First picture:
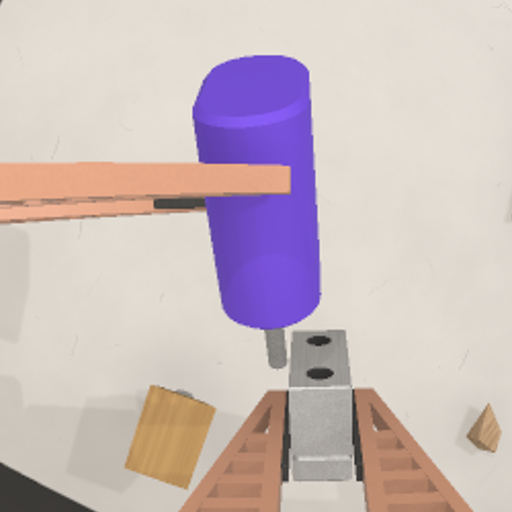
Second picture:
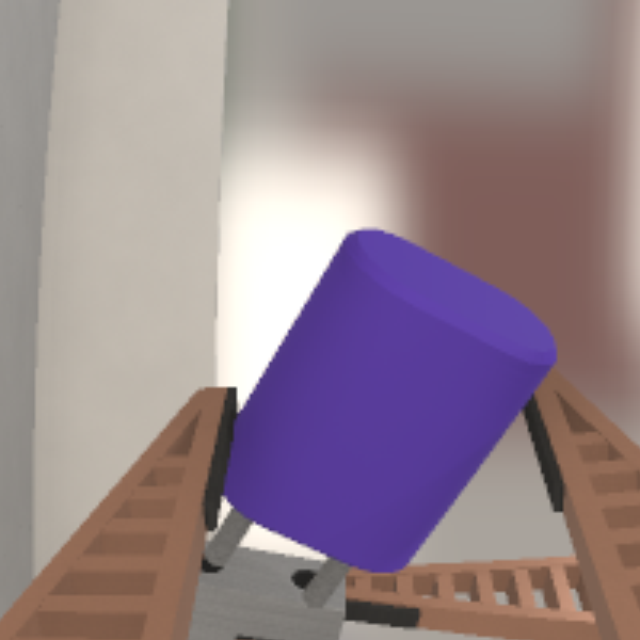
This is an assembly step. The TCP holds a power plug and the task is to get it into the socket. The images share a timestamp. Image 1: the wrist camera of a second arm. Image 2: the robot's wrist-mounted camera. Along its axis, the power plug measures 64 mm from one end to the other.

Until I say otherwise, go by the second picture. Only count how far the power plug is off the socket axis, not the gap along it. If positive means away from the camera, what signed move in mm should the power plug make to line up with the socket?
+9.5 mm
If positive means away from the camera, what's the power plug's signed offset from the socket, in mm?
-9.5 mm
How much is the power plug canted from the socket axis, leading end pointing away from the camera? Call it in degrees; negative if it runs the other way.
1
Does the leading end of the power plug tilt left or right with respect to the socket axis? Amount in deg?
17° left
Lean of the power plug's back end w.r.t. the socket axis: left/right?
Right
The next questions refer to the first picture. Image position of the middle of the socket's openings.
[319, 356]
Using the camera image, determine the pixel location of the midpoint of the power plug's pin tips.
[279, 337]
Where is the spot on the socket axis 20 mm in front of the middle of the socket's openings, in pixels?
[317, 279]
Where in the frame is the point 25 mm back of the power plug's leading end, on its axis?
[269, 251]
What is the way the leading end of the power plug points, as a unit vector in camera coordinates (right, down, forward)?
[0.04, 0.79, 0.61]
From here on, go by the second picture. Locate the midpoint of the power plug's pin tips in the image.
[263, 580]
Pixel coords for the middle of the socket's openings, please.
[257, 571]
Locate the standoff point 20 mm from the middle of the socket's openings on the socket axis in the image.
[276, 483]
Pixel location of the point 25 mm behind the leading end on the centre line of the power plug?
[332, 479]
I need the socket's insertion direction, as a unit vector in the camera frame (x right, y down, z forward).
[-0.22, 0.93, 0.30]
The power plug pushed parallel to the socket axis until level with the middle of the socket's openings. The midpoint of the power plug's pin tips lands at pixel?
[258, 604]
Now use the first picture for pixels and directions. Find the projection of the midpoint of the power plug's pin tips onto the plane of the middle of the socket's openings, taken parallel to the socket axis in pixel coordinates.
[280, 358]
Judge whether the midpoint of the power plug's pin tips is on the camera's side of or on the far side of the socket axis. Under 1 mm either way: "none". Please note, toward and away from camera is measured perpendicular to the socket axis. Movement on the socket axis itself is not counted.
none
